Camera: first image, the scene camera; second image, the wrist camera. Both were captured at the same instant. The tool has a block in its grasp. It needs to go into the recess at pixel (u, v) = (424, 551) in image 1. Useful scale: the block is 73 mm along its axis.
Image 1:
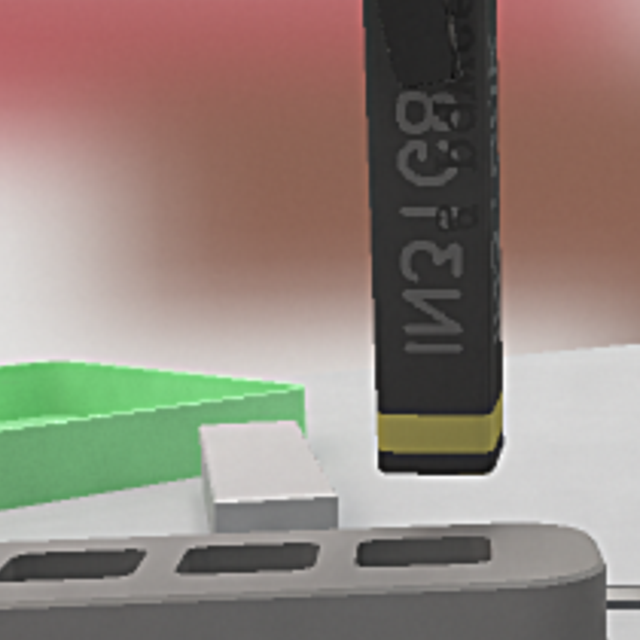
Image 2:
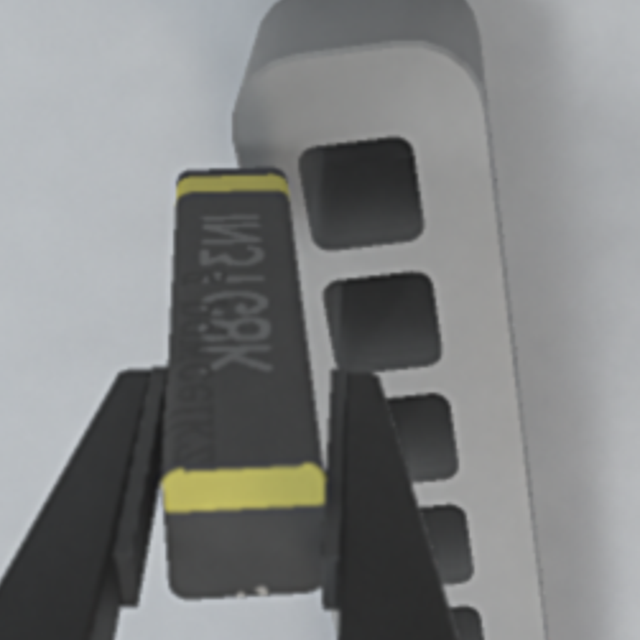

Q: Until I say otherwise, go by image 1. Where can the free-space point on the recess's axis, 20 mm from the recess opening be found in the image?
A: [418, 391]
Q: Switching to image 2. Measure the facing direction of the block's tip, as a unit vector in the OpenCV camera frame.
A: [-0.10, -0.47, 0.88]
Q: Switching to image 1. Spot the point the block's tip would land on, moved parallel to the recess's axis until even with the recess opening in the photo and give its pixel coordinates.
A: [444, 523]
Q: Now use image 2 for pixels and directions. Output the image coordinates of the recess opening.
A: [361, 195]
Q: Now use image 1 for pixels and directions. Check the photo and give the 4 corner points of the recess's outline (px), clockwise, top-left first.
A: [358, 540], [489, 535], [494, 562], [354, 568]
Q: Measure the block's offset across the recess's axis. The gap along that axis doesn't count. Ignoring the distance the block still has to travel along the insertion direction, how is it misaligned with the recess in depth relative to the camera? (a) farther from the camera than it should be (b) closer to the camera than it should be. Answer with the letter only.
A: a
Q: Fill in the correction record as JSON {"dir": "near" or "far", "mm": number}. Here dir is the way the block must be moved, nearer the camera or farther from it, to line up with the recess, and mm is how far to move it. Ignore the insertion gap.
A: {"dir": "near", "mm": 17.3}
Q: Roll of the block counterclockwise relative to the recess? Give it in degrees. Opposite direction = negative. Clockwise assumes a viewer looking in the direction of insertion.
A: -9
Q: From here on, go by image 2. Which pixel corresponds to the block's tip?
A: [233, 218]
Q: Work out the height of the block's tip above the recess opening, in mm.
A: 8.8 mm
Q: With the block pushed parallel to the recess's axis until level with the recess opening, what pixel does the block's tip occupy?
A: [240, 192]
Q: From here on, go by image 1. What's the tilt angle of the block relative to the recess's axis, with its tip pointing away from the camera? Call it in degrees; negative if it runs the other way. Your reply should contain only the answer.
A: 8
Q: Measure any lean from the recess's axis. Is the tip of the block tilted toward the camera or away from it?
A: away
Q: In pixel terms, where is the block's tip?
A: [442, 458]
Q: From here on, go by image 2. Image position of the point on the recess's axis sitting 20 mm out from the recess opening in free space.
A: [356, 258]
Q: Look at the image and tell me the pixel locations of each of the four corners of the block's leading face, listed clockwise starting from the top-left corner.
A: [175, 169], [287, 166], [288, 266], [181, 269]
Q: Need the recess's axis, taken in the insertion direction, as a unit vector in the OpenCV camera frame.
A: [0.03, -0.49, 0.87]
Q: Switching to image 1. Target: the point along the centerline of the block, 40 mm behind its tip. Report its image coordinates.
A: [434, 156]
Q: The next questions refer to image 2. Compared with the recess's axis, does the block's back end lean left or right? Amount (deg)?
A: Right, 7°
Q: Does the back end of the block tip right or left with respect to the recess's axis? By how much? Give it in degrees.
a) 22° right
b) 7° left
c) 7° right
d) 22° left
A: c
